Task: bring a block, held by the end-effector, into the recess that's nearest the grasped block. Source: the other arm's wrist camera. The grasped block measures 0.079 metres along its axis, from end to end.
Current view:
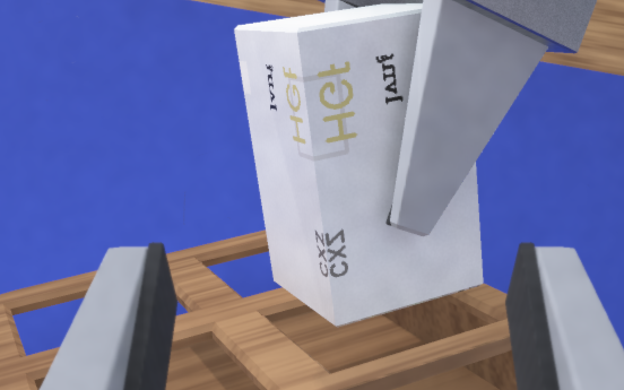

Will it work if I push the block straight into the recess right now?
Yes. It's lined up and straight, so guide it straight in.
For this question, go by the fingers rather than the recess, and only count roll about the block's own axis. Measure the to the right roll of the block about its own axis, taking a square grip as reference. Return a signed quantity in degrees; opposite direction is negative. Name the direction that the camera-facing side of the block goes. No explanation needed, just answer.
0
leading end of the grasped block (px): (374, 284)
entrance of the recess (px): (377, 313)
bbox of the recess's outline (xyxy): [263, 269, 503, 369]
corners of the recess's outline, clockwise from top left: (263, 310), (411, 269), (503, 316), (333, 369)
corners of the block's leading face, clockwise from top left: (277, 283), (403, 250), (479, 286), (337, 327)
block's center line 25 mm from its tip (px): (365, 205)
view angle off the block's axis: 70 degrees
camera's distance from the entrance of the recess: 27.3 cm
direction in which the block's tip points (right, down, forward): [0.12, 0.92, 0.38]
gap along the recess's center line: 9.6 mm
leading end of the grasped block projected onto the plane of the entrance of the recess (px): (377, 313)
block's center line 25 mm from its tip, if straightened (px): (365, 205)
